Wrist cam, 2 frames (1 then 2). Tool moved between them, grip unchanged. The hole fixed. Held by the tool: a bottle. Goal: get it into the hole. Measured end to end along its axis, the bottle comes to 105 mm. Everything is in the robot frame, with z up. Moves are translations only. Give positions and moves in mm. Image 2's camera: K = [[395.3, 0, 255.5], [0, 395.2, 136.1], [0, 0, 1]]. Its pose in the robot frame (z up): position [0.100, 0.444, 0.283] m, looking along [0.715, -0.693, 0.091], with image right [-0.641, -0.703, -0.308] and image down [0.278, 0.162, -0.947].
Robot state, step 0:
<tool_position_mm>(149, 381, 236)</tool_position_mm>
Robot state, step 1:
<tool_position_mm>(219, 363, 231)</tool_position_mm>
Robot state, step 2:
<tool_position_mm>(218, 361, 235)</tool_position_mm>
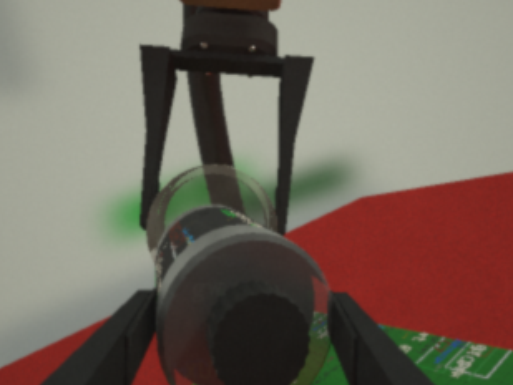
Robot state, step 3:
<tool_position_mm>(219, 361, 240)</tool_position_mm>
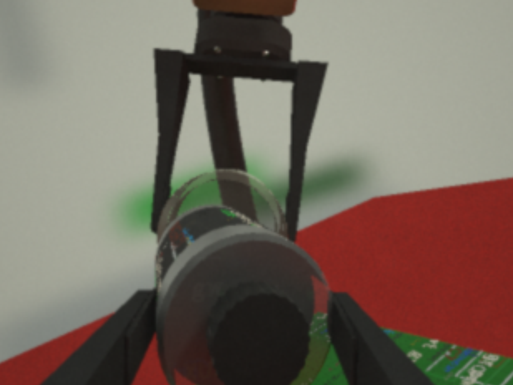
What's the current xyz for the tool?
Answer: (219, 361, 240)
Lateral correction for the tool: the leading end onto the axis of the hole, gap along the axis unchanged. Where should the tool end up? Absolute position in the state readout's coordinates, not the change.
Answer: (214, 356, 245)
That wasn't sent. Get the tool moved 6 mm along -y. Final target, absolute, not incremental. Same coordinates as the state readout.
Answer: (219, 355, 240)
